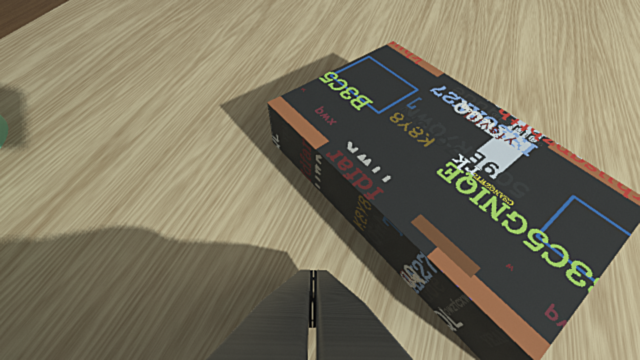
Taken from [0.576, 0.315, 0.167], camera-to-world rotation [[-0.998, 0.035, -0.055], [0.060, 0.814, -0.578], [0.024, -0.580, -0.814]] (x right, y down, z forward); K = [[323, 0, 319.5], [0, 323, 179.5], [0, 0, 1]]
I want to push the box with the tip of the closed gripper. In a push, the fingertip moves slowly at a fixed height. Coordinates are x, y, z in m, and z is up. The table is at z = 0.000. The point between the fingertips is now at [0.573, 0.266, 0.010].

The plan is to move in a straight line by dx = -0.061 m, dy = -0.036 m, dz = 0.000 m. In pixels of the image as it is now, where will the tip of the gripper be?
[419, 213]

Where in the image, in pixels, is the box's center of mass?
[431, 167]

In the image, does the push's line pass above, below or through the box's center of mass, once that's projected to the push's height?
Below it

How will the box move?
It slides, and turns counterclockwise by about 10° (seen from above).

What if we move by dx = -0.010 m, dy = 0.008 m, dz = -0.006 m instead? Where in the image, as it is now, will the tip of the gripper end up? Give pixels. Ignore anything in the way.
[334, 304]

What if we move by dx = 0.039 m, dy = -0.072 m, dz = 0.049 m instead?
[226, 107]

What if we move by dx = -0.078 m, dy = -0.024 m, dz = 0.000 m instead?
[455, 231]
